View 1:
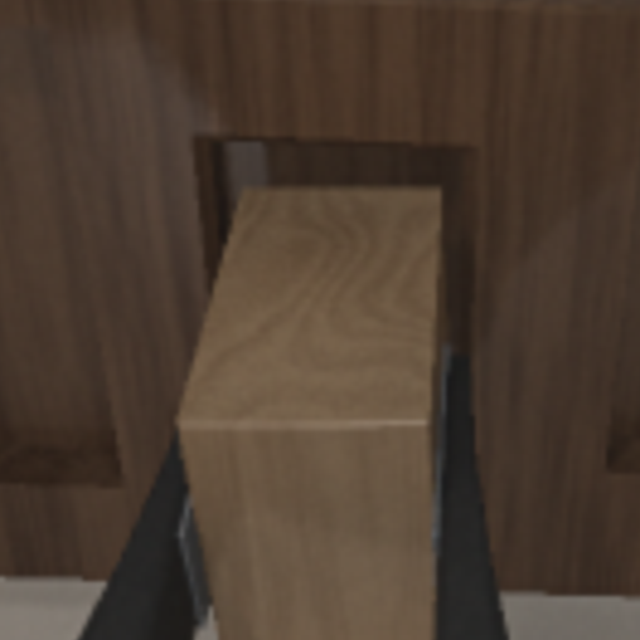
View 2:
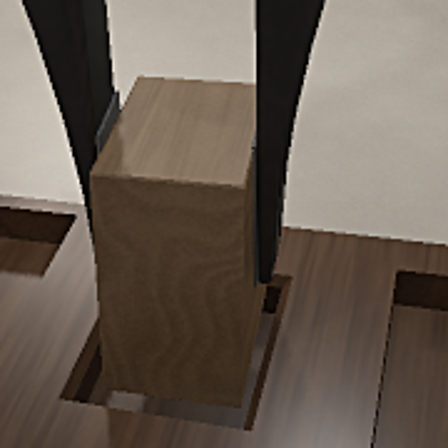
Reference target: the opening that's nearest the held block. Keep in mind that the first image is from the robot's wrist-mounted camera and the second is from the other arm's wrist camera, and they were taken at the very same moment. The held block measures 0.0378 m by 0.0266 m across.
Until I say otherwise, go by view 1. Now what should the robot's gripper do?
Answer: Roll the held block 3° clockwise, as seen from its back end. Then push it straight in.
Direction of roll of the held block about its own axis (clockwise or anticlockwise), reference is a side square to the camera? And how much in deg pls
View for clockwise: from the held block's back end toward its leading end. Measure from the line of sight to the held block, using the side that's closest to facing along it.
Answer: anticlockwise, 11°
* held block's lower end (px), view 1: (352, 303)
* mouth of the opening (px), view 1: (340, 295)
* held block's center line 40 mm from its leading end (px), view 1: (326, 496)
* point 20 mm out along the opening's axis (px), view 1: (325, 382)
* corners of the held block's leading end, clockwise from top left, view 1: (242, 187), (442, 185), (450, 407), (273, 409)
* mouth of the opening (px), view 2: (182, 333)
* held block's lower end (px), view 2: (189, 337)
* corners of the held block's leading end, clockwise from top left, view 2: (145, 275), (266, 289), (241, 409), (103, 390)
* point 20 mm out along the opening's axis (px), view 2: (179, 254)
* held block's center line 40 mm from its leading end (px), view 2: (186, 170)
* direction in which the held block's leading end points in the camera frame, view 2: [0.06, 0.85, 0.52]
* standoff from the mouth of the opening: 0.3 mm
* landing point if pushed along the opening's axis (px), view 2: (189, 338)
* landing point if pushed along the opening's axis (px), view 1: (353, 302)
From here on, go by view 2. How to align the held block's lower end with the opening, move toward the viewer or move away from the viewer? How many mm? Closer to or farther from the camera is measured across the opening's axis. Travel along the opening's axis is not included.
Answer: away, 1.6 mm
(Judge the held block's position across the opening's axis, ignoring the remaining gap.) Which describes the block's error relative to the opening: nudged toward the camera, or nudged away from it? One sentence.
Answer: It's nudged toward the camera.
